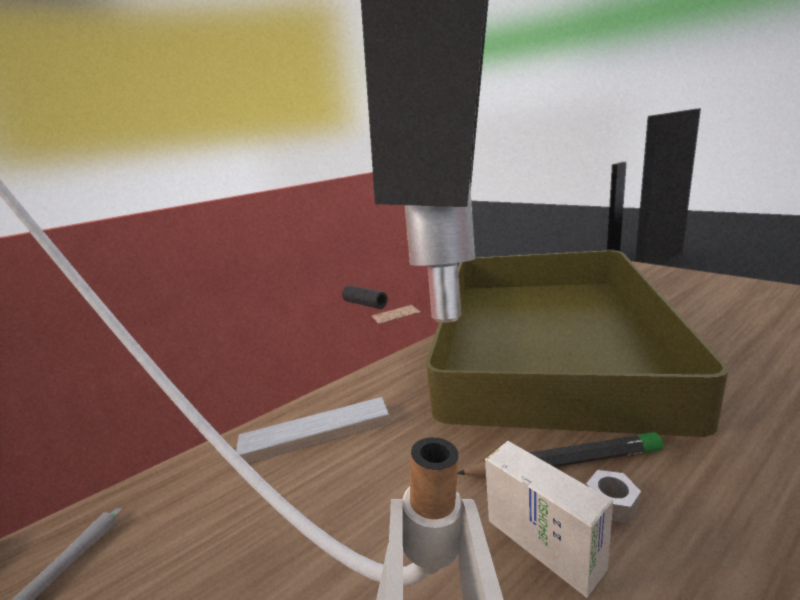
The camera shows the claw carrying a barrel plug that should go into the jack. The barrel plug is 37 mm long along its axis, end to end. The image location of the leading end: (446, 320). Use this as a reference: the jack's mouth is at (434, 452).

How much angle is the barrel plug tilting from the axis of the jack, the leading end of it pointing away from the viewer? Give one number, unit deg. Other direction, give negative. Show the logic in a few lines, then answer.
Leading end at (446, 320)
10 mm back along its center line: (442, 266)
If it were straight, that would be at (449, 268)
The difference has a component of 2.2 px away from the viewer
At about 1.42 px/mm, that's 2.2 / 1.42 = 1.5 mm
Its tail end leans asin(1.5 / 10) = 9° that way, so its leading end points toward the viewer
=> -9

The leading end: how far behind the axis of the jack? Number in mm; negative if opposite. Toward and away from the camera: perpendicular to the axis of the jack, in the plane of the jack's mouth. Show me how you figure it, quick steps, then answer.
Leading end at (446, 320), jack at (434, 452)
Gap along the axis ≈ 26.3 mm
Pushed straight in, it lands at (440, 437)
Its miss has a component of 15.8 px away from the viewer
Scale that way ≈ 3.27 px/mm
Offset = 15.8 / 3.27 = 4.8 mm
=> +4.8

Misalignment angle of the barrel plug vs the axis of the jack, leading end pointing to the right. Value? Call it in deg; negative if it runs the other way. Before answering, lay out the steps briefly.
Leading end at (446, 320)
10 mm back along its center line: (442, 266)
If it were straight, that would be at (449, 268)
The difference has a component of 6.9 px to the left
At about 5.59 px/mm, that's 6.9 / 5.59 = 1.2 mm
Its tail end leans asin(1.2 / 10) = 7° that way, so its leading end points to the right
=> +7

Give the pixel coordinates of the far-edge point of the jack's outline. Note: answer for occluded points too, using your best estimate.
(435, 443)

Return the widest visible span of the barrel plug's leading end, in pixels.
21 px

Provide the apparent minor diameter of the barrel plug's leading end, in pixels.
5 px

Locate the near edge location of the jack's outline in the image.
(434, 463)

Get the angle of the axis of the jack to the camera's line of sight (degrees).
50°

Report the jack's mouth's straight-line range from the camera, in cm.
8.7 cm
